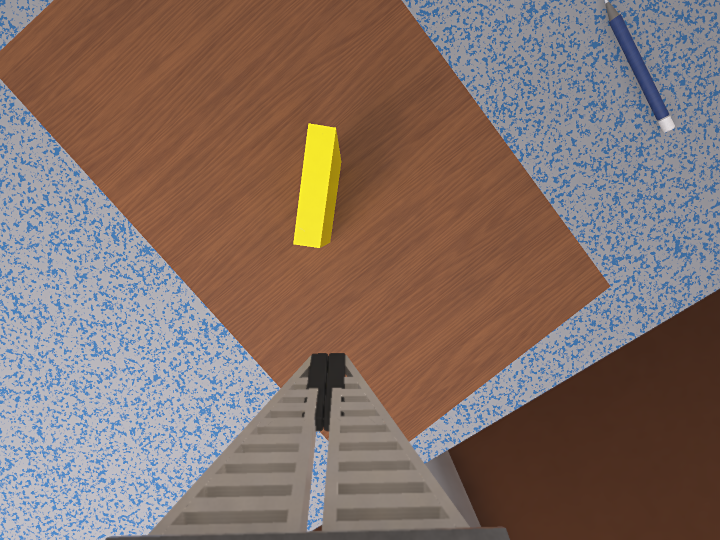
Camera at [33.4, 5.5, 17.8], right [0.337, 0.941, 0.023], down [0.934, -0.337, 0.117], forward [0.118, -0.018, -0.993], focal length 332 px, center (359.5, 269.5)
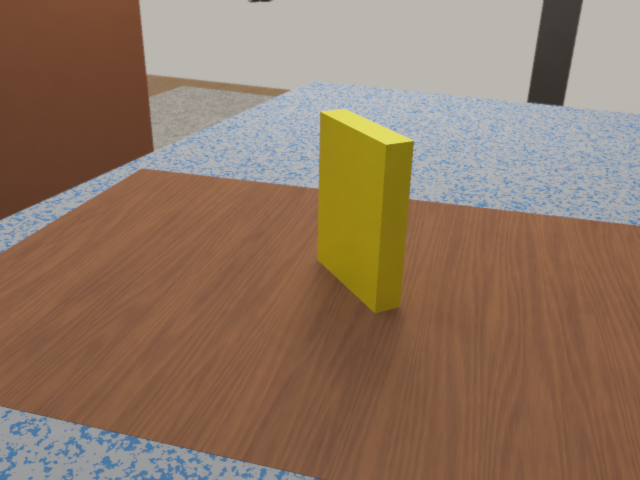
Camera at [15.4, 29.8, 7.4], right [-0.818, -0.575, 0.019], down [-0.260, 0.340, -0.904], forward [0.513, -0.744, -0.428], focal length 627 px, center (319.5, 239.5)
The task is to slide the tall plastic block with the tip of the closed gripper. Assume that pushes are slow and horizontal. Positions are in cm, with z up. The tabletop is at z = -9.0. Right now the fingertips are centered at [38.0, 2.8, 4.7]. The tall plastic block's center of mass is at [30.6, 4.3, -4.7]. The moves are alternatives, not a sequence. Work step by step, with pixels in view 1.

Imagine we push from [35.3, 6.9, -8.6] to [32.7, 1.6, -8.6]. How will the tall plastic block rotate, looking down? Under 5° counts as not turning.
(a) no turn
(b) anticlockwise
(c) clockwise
Center of mass: [321, 195]
Path: [377, 246] to [302, 238]
Looking along the push, its line passes 3.1 cm left of the center of mass.
Pushing on the left turns it clockwise.
Answer: c

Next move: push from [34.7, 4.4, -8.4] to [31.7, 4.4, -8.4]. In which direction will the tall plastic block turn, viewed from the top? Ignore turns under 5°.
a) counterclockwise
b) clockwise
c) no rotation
Center of mass: [321, 195]
Path: [345, 250] to [331, 213]
The line of the push goes through the center of mass.
The fingertip meets that side 61° from head-on, so it slides along it, and the force ends up left of the center of mass.
That turns it clockwise.
Answer: b

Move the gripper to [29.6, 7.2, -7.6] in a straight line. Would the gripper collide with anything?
Path of the gripper's tip: [328, 358] to [356, 173]
Height above the table: 13.7 cm to 1.4 cm
After 8.4 cm, a finger hits the tall plastic block at [319, 248].
Answer: Yes

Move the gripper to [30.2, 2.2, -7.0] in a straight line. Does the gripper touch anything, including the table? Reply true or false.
Path of the gripper's tip: [328, 358] to [296, 204]
Height above the table: 13.7 cm to 2.0 cm
After 7.9 cm, a finger hits the tall plastic block at [316, 245].
Answer: true
